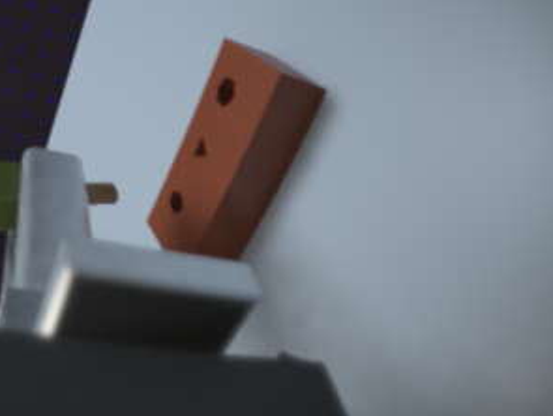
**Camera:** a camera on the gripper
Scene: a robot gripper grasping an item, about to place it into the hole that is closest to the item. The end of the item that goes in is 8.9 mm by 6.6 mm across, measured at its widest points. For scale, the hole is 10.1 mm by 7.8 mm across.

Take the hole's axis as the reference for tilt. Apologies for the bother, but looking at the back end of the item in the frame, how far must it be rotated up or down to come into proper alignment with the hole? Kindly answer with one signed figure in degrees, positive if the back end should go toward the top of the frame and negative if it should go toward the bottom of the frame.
+8°
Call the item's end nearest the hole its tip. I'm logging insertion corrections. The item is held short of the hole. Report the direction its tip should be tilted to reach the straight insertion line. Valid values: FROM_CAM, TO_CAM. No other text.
TO_CAM
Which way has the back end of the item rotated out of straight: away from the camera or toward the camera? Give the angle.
Toward the camera, 7°
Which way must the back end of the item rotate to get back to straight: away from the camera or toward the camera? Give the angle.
Away from the camera, 7°
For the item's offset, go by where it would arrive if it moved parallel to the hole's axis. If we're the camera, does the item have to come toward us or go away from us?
toward us
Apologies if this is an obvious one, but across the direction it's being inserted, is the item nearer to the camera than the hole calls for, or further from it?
further
